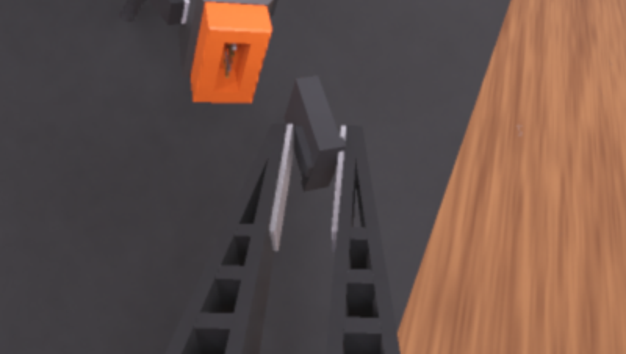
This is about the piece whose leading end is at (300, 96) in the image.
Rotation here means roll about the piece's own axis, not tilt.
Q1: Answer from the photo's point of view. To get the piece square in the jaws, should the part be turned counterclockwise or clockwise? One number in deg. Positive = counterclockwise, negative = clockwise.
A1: 16
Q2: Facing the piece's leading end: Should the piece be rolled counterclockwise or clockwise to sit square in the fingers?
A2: Clockwise
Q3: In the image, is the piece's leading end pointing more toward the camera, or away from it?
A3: Away
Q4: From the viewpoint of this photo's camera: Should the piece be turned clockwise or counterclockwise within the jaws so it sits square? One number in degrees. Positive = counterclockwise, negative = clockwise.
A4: 16
